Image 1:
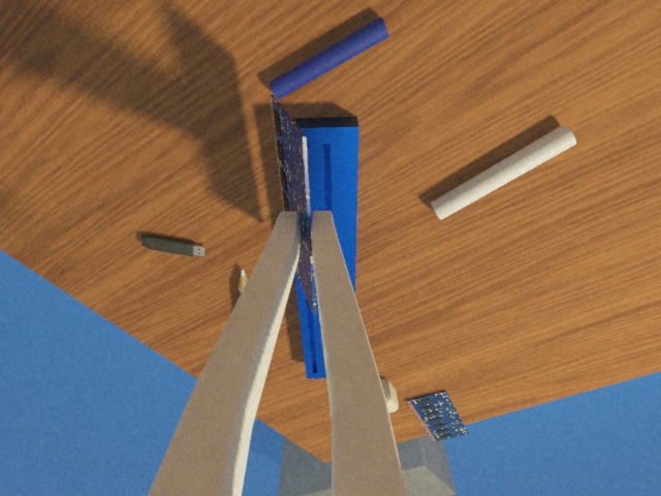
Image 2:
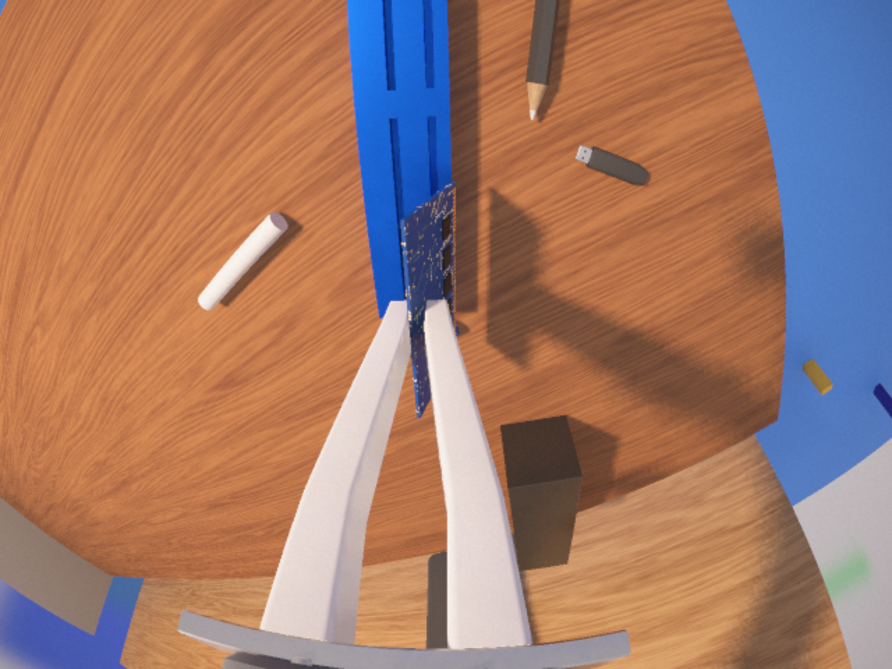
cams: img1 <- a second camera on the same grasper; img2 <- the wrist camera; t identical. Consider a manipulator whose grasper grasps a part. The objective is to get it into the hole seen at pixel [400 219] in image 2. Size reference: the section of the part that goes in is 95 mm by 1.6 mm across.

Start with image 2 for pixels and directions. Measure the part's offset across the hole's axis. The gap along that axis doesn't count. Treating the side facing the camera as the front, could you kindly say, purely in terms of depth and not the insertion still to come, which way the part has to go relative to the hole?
Toward the front

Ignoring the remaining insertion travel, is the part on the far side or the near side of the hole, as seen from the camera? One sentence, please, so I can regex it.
It is on the far side.

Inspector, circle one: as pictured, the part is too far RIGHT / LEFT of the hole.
Right

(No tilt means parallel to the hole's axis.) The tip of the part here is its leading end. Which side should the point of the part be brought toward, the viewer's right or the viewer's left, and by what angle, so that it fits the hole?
The viewer's left, 19.5°

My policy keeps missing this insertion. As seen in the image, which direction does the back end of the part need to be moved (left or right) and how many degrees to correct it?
Right, 19.5 degrees
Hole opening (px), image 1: [329, 221]
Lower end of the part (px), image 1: [281, 186]
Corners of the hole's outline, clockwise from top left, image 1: [323, 145], [329, 145], [333, 279], [328, 279]
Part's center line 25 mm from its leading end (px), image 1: [293, 209]
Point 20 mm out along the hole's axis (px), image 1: [329, 241]
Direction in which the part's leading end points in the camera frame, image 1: [-0.34, -0.58, 0.74]
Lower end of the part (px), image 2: [454, 275]
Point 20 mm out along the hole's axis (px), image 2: [396, 235]
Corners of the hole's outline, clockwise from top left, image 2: [389, 120], [397, 120], [411, 303], [404, 303]
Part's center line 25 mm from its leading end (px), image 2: [436, 300]
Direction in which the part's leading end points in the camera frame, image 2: [0.33, -0.56, 0.76]
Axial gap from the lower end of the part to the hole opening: 6.1 mm
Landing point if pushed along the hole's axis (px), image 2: [454, 269]
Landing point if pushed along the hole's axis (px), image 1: [282, 180]
